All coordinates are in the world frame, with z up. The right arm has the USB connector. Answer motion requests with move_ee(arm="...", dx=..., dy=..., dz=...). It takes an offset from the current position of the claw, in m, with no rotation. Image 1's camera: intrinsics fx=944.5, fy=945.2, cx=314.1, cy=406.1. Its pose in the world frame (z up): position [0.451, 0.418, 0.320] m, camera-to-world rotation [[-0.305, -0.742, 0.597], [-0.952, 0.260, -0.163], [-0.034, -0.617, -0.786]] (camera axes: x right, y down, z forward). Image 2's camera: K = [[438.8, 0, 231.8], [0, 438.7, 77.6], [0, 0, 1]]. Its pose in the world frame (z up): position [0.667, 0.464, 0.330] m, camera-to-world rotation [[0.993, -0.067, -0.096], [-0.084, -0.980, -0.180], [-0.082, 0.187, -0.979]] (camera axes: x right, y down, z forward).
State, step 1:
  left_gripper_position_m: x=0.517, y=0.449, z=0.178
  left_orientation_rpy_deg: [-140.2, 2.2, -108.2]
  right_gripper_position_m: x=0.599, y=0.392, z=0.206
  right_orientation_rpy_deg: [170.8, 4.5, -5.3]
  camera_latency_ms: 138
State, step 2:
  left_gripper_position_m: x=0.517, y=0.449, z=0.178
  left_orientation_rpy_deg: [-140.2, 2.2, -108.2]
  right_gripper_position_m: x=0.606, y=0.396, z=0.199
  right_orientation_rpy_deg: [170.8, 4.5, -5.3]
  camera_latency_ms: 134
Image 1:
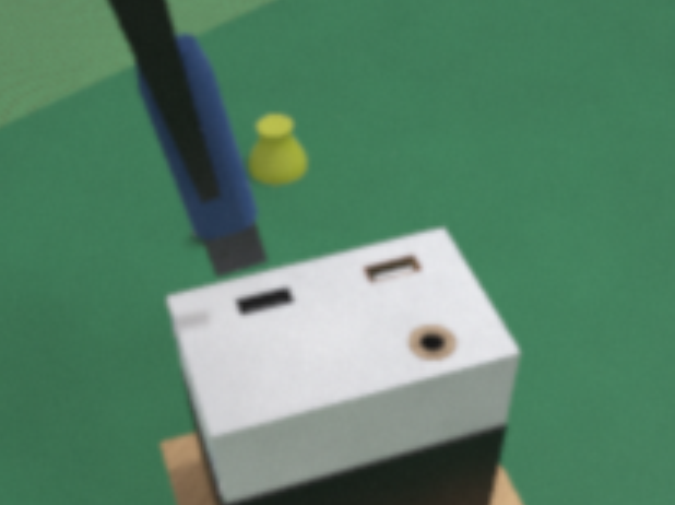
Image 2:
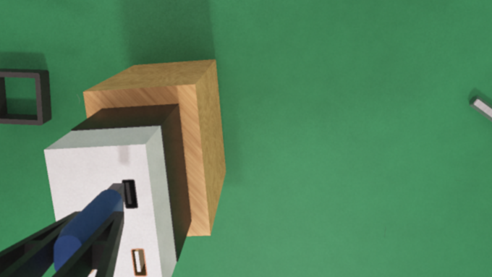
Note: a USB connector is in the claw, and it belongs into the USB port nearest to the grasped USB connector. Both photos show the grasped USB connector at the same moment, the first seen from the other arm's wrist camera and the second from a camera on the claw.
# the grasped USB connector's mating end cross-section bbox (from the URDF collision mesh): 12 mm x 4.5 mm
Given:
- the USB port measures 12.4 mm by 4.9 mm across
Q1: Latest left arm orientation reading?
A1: [-140.2, 2.2, -108.2]

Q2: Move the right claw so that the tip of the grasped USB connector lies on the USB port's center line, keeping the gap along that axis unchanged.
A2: move_ee(arm="right", dx=0.000, dy=-0.004, dz=0.000)

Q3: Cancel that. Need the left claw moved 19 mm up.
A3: move_ee(arm="left", dx=0.000, dy=0.000, dz=0.019)
